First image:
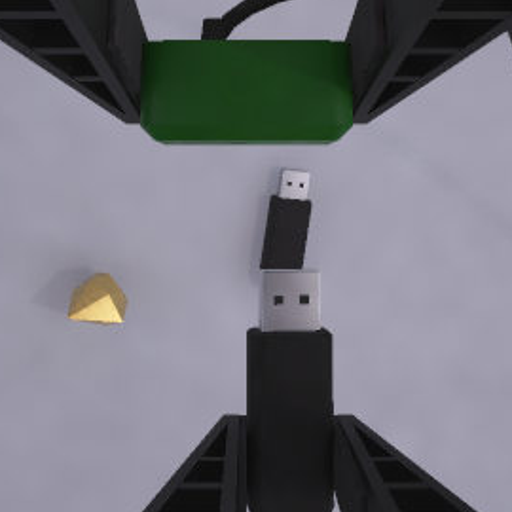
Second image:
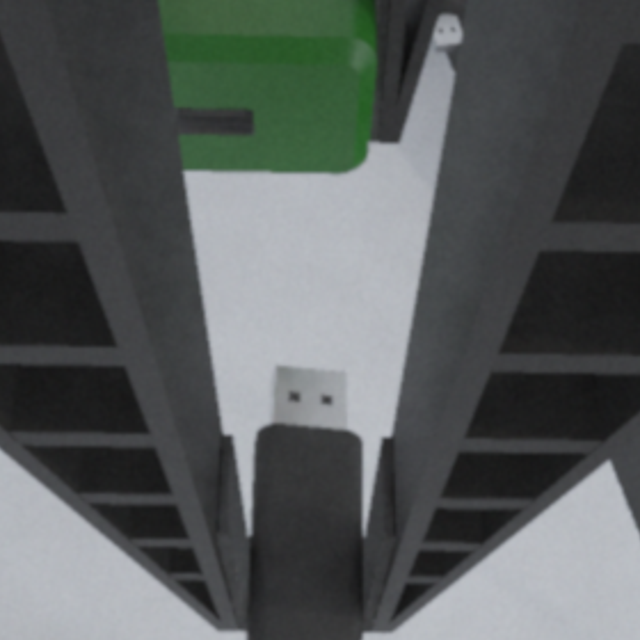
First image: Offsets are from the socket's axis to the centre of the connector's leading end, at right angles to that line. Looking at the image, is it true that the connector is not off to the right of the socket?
No
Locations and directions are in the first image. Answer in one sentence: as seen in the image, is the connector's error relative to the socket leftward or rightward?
Its error is rightward.
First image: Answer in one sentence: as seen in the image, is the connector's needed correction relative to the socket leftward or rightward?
Its needed correction is leftward.
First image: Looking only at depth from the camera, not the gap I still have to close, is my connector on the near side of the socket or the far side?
It's on the far side.
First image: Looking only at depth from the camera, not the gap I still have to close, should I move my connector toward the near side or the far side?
Toward the near side.
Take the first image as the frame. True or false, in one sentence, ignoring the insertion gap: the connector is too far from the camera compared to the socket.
True, it is too far from the camera.
